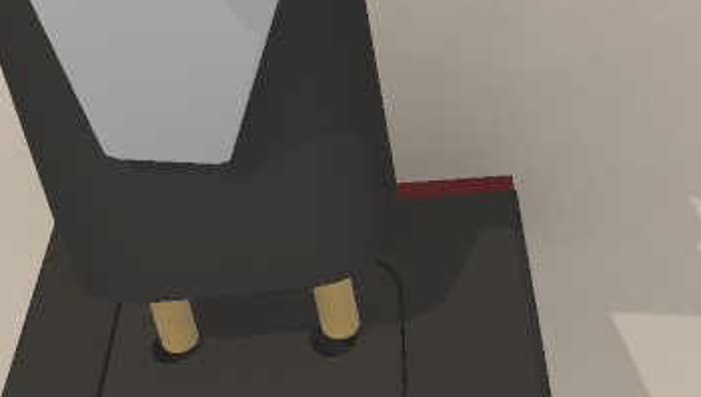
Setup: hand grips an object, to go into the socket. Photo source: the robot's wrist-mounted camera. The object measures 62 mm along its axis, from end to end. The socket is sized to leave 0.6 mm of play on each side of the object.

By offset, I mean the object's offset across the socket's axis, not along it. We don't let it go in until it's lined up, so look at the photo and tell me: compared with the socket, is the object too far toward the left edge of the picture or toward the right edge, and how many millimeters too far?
Toward the right edge, 1.1 mm
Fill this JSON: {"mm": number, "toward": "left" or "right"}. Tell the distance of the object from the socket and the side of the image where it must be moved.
{"mm": 1.1, "toward": "left"}
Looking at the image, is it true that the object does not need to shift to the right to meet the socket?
Yes
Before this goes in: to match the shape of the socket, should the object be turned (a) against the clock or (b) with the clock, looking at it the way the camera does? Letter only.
b
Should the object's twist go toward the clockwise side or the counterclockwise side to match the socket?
clockwise
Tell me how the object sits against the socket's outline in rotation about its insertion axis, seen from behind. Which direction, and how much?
Counterclockwise, 2 degrees
